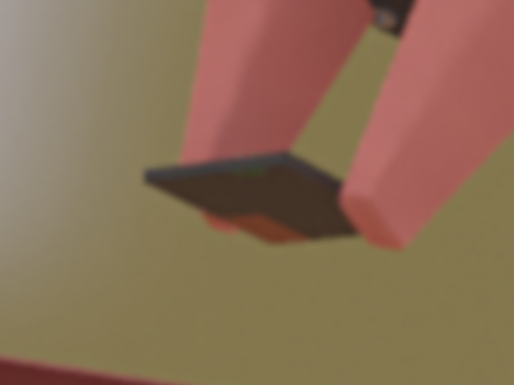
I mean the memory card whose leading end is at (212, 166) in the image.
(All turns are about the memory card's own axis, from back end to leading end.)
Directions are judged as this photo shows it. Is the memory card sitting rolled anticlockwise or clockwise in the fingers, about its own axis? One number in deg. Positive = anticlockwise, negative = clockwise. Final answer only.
10
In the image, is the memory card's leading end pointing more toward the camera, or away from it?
Toward
